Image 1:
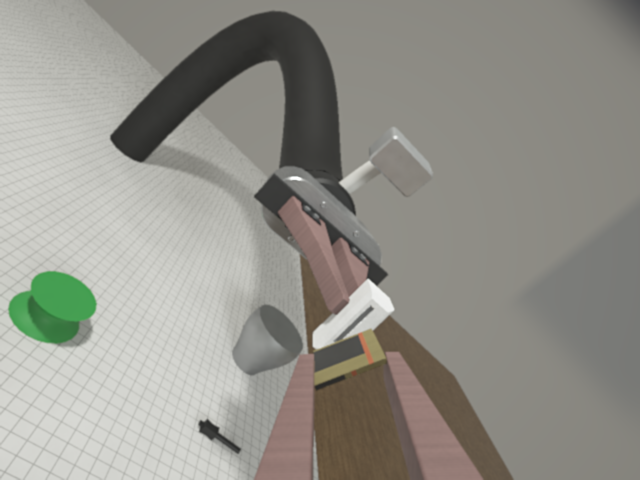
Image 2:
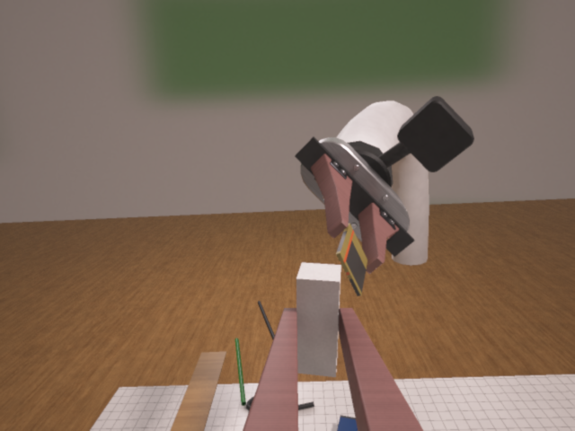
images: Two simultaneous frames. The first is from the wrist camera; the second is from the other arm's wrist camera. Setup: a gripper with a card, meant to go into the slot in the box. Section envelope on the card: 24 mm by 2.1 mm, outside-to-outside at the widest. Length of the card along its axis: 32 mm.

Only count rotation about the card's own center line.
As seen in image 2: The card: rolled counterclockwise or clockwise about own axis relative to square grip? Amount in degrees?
20° clockwise
